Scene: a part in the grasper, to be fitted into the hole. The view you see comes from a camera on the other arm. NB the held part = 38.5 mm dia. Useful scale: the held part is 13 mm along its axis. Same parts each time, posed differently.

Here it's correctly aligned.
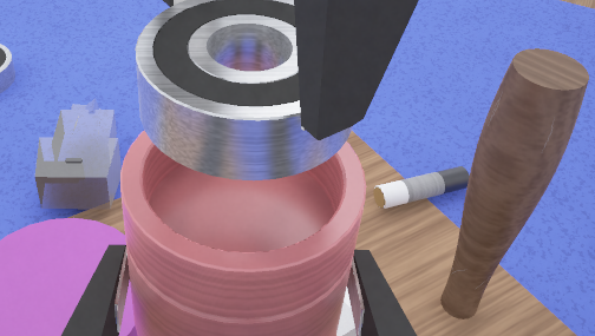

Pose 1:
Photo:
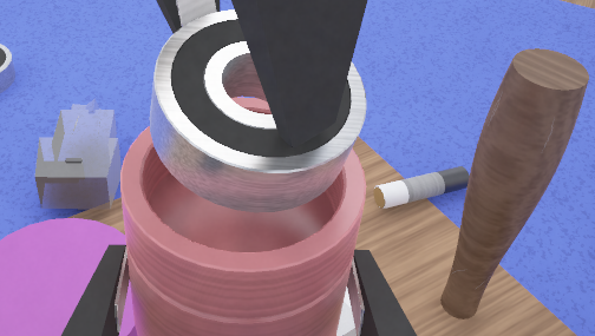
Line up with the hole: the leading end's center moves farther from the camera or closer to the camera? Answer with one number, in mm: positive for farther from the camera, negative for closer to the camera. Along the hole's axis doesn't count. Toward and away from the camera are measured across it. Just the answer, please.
-4.0
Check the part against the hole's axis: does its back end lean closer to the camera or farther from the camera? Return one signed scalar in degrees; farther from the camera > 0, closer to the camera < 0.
-11
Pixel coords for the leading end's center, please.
(249, 125)
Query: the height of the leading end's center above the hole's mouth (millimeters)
8.4 mm
